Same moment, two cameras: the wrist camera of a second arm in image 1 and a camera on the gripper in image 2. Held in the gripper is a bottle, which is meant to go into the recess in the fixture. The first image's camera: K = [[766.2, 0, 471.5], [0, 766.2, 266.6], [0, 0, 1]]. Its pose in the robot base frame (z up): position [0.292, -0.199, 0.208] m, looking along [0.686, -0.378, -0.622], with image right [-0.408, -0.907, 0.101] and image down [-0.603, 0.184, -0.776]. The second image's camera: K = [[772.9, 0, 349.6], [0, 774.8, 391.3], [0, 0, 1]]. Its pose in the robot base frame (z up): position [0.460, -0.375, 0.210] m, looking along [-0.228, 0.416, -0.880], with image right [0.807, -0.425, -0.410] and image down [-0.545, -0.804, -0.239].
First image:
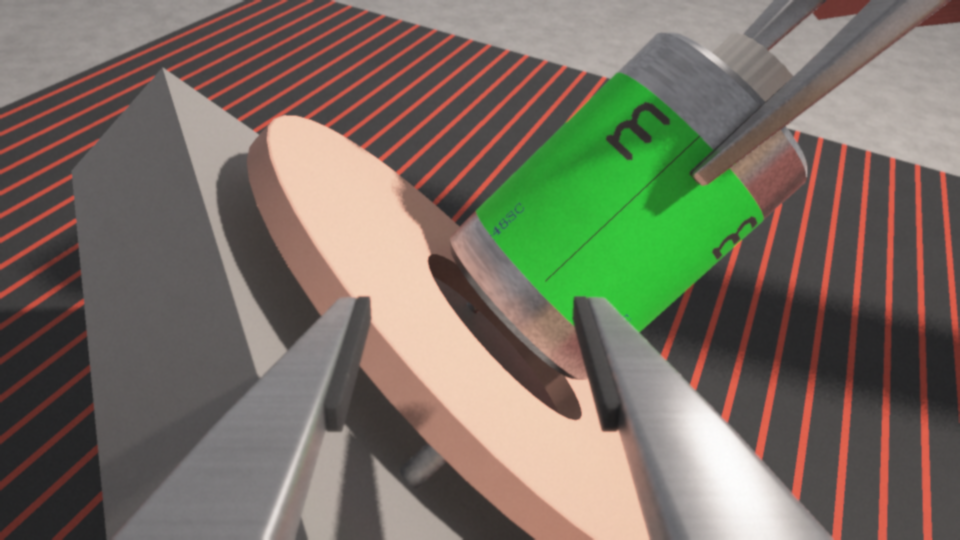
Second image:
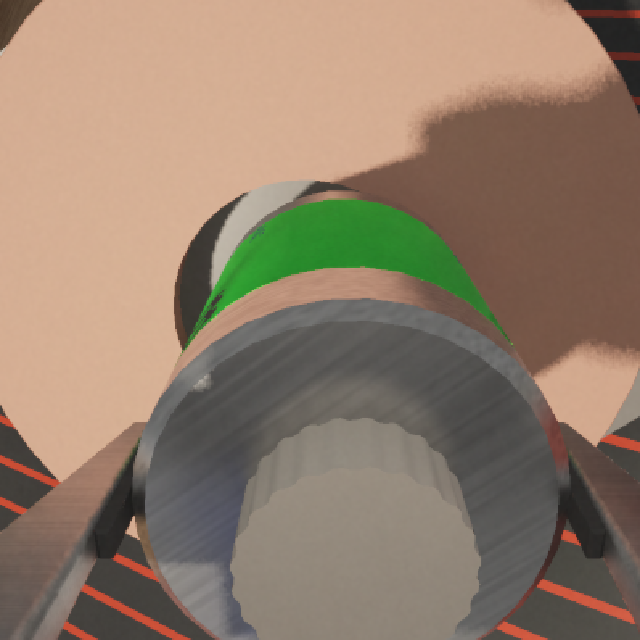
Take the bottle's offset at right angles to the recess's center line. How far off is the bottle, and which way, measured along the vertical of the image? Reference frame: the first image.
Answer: 3 mm toward the top

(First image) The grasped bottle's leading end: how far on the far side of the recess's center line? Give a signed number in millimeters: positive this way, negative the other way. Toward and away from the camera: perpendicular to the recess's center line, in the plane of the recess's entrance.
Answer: 8

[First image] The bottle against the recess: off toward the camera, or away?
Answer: away

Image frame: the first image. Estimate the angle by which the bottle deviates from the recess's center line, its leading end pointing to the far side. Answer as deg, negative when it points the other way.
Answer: -1

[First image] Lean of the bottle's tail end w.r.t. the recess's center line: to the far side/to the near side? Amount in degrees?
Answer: Far side, 1°

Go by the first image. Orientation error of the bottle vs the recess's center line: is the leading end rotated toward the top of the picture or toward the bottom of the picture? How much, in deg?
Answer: 0°
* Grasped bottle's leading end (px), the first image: [514, 310]
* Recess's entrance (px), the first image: [506, 333]
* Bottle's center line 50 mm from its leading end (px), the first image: [645, 186]
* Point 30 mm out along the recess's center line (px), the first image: [586, 259]
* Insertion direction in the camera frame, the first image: [-0.71, 0.68, 0.18]
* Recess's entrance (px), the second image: [306, 316]
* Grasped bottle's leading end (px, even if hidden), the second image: [342, 317]
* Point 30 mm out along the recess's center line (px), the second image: [299, 364]
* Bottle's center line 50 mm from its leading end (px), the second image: [347, 412]
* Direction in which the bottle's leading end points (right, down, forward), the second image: [-0.02, -0.40, 0.92]
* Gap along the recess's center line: 5 mm
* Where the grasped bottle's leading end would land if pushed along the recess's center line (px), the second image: [342, 310]
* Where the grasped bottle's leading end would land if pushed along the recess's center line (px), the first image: [502, 321]
